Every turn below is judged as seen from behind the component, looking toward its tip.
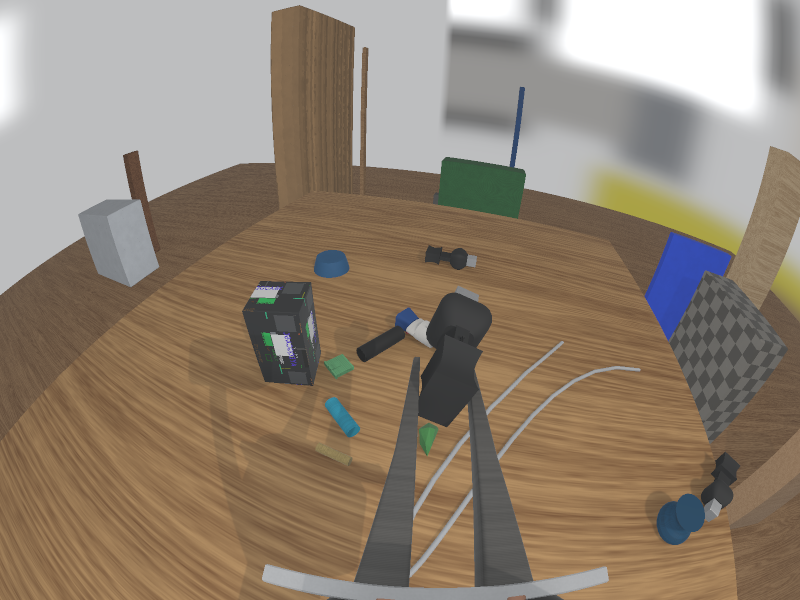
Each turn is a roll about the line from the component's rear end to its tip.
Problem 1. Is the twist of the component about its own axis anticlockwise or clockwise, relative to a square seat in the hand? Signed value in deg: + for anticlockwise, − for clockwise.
-16
